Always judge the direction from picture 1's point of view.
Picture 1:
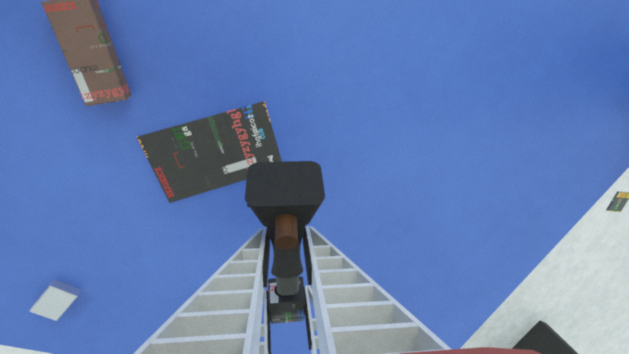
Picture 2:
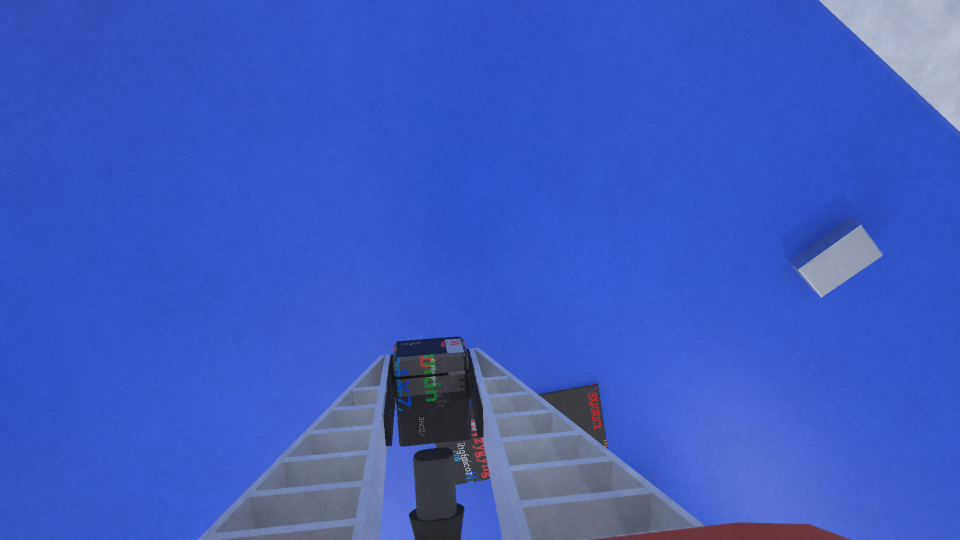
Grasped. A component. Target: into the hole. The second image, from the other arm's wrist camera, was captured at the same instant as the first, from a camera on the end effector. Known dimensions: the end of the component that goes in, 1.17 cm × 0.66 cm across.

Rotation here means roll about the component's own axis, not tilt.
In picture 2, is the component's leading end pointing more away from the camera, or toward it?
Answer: toward
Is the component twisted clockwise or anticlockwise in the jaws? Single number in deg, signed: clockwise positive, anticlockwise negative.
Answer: 0.0
